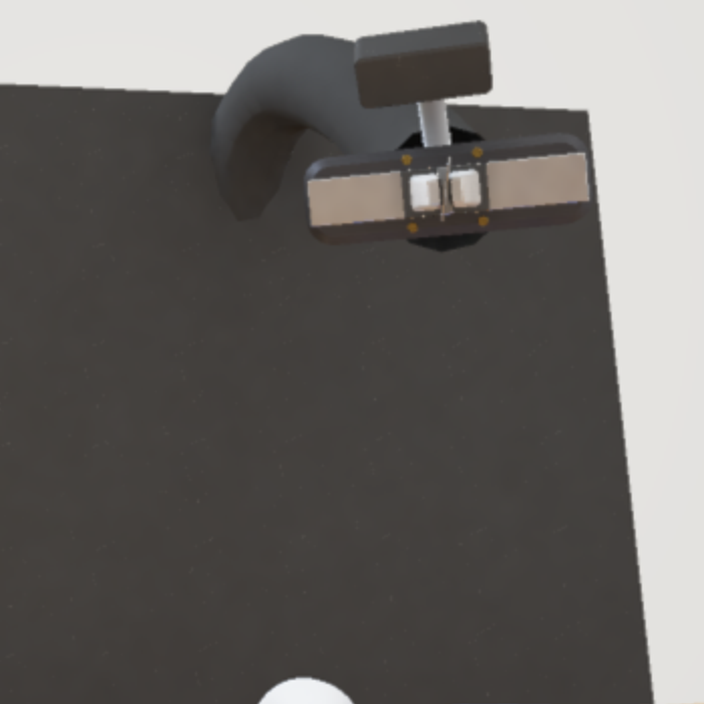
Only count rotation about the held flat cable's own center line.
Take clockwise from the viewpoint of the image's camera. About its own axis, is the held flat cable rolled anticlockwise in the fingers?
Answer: No
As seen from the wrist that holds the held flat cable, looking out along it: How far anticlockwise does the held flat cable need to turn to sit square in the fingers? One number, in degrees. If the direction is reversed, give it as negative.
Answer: -12
